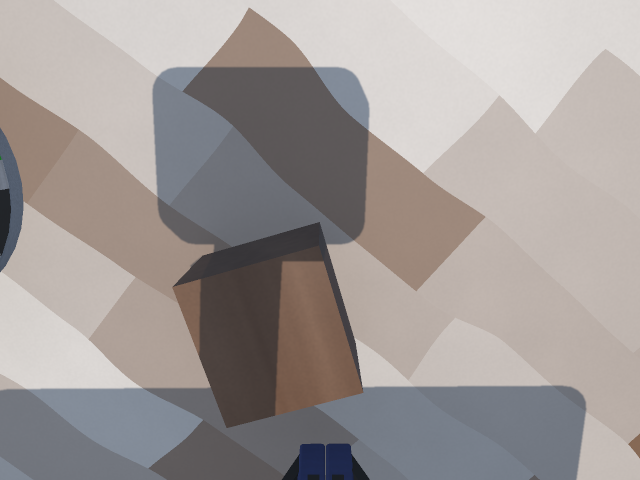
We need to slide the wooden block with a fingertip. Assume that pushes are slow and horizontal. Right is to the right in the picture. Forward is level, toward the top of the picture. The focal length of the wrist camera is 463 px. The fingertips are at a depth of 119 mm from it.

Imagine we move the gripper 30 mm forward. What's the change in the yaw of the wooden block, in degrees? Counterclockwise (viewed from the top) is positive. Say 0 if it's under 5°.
7

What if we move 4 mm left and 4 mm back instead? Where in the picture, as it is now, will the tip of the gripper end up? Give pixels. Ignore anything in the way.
(308, 477)
